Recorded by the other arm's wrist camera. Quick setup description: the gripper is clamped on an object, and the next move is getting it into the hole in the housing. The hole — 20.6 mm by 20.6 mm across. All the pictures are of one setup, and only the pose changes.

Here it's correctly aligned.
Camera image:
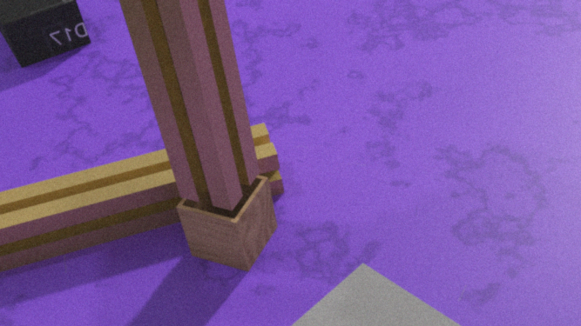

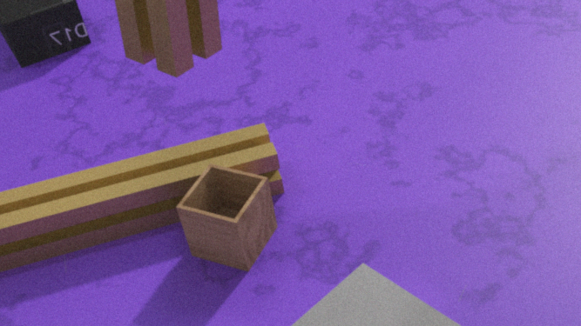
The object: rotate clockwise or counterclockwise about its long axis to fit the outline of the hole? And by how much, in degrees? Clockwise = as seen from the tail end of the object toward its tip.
counterclockwise, 10.2°
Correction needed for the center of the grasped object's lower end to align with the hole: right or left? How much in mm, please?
right, 3 mm
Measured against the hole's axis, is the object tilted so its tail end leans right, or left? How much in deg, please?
right, 6.1°

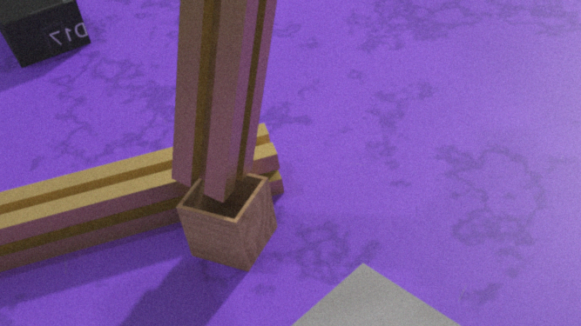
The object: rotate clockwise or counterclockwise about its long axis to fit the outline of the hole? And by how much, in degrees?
counterclockwise, 1.1°
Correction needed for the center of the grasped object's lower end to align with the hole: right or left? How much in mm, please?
right, 2 mm
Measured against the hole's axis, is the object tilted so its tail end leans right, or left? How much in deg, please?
right, 14.5°

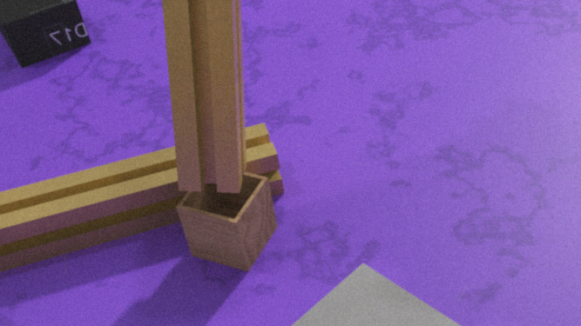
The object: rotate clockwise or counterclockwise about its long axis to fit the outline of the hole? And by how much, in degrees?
clockwise, 22.6°
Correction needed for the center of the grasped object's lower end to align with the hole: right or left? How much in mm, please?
right, 2 mm
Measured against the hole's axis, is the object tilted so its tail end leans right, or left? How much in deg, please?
right, 9.8°

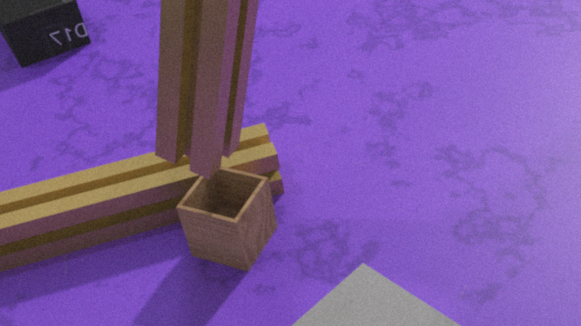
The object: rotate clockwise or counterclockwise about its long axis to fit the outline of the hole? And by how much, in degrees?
clockwise, 0.2°
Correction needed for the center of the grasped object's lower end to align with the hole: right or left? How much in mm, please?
right, 4 mm
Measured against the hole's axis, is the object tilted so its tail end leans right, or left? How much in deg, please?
right, 15.0°

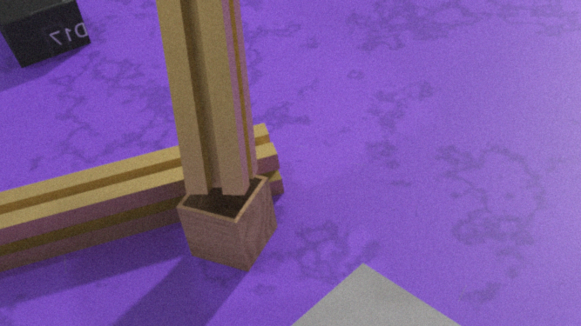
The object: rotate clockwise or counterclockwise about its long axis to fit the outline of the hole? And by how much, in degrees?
clockwise, 16.6°
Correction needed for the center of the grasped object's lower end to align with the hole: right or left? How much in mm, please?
left, 1 mm
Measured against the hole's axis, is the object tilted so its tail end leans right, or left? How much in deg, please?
right, 6.1°

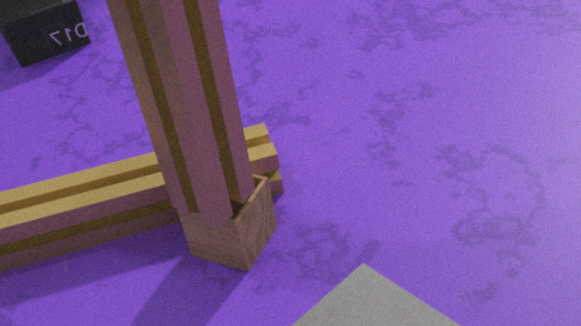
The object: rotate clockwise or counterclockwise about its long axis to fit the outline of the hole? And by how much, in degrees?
counterclockwise, 9.0°
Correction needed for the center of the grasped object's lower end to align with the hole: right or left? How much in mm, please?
right, 3 mm
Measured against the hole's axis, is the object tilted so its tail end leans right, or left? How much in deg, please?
right, 0.5°

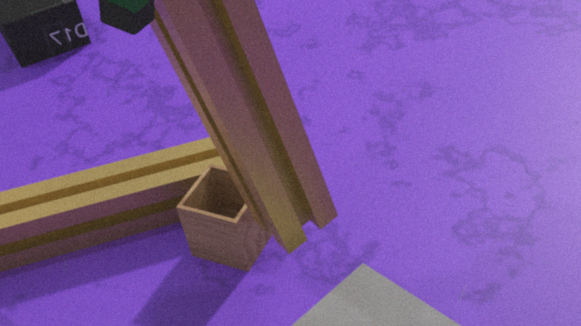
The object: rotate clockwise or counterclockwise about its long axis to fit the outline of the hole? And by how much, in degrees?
counterclockwise, 29.2°
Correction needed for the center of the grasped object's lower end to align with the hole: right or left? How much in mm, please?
left, 22 mm
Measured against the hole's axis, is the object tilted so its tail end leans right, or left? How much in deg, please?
left, 10.1°
